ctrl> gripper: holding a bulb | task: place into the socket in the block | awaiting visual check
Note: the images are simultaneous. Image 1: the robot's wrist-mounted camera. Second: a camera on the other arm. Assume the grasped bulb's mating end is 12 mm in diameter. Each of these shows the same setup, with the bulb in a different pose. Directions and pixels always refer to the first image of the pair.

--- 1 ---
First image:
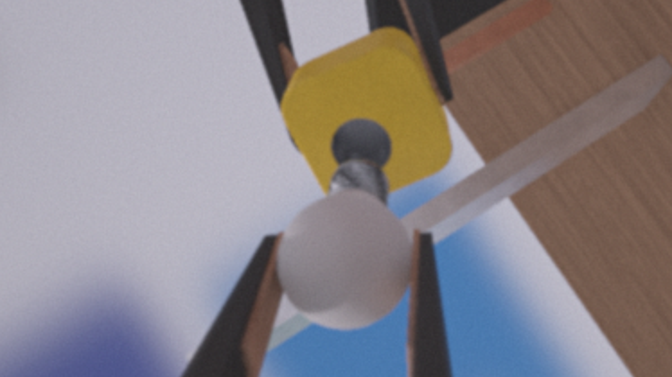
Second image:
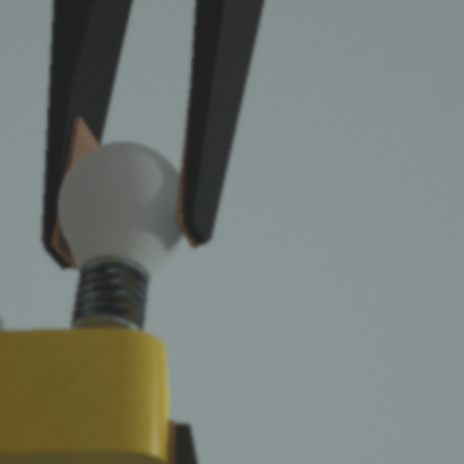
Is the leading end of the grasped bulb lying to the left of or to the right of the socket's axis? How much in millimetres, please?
Right, 0.6 mm
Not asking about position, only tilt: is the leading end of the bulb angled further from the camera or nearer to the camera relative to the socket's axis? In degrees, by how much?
Nearer, 7.0°
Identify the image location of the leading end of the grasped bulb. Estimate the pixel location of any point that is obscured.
(360, 184)
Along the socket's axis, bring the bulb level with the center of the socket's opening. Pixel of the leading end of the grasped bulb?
(362, 167)
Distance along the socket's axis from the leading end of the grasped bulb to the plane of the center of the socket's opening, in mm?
8.7 mm

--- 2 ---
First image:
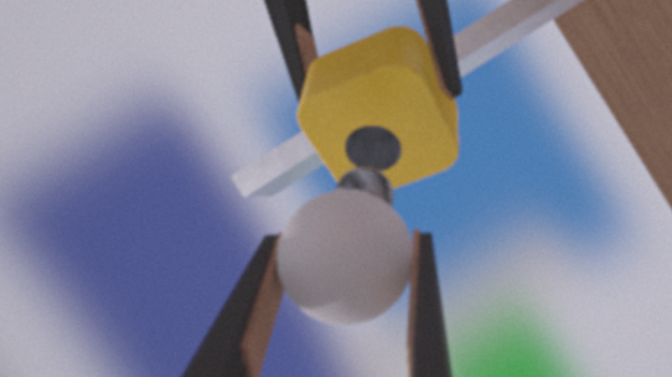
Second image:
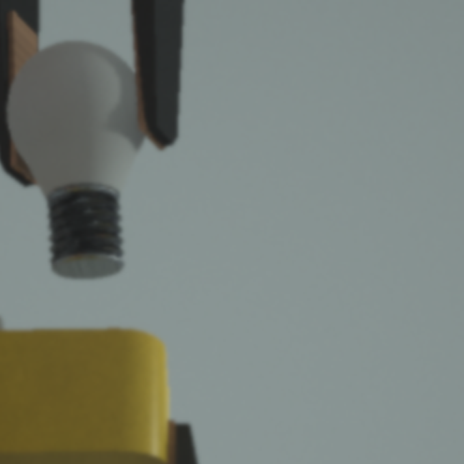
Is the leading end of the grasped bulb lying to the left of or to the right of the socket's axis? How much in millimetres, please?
Left, 0.5 mm
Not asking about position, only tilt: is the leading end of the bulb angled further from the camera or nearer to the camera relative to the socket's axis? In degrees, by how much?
Further, 13.0°
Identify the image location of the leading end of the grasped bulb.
(365, 192)
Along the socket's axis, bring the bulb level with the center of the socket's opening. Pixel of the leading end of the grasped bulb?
(371, 141)
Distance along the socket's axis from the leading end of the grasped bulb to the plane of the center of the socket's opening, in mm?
17.9 mm
